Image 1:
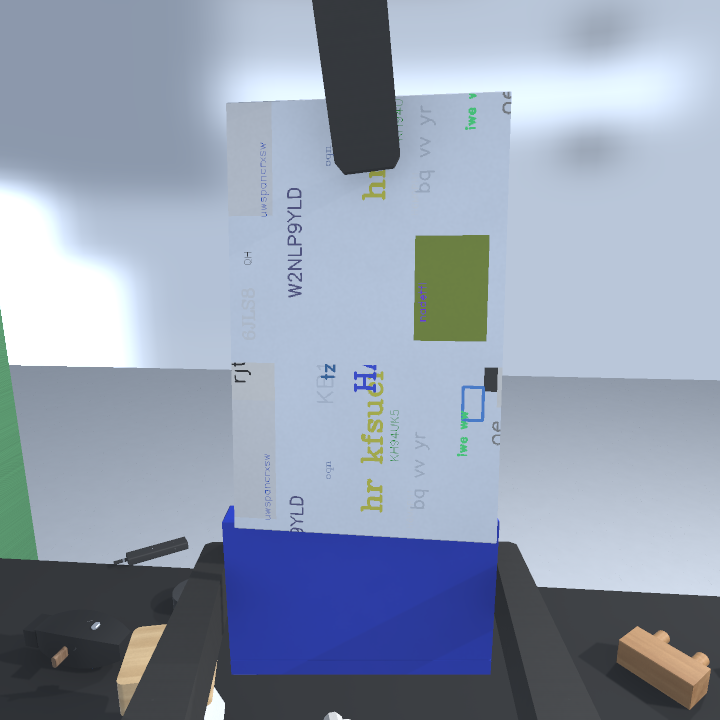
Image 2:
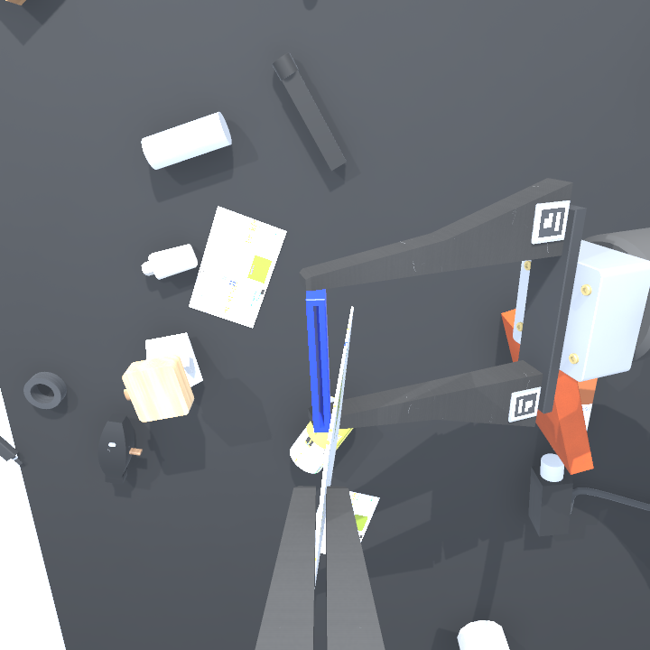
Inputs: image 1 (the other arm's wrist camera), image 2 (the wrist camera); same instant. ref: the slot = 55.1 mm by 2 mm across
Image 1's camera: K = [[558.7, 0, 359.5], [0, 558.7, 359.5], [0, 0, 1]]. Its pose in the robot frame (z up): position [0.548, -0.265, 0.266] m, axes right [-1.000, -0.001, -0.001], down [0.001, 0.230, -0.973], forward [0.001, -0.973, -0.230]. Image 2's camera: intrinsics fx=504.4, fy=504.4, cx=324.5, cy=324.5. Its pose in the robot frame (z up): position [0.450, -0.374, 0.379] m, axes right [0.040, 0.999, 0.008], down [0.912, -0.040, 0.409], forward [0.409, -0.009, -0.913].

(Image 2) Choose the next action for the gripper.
Tilt the held plastic card's tail end 7° to the right, pivoting on its tip. Twist it 7° anticlockwise, as seen from its tail end. Shift the held plastic card 10.3 mm to the left. Then slide it straight in.
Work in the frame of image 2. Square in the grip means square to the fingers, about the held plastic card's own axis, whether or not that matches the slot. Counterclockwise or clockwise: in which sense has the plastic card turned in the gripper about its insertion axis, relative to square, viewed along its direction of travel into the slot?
Clockwise
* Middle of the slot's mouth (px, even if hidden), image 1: (360, 512)
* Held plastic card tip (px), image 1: (361, 535)
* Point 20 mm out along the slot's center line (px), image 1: (360, 427)
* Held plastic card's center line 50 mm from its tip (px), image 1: (363, 289)
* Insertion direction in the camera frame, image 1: [0.00, 0.97, 0.23]
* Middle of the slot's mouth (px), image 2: (319, 370)
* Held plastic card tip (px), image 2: (345, 369)
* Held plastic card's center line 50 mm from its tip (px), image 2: (332, 448)
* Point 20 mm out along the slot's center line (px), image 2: (318, 397)
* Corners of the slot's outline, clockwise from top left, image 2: (313, 307), (318, 306), (324, 427), (319, 427)
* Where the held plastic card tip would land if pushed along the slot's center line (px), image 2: (345, 368)
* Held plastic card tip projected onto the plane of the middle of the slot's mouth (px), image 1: (361, 536)
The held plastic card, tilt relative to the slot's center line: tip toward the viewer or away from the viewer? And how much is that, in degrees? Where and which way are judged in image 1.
Toward, 7°
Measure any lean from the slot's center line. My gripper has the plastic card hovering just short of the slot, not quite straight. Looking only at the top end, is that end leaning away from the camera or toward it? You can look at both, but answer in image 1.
Away from the camera.
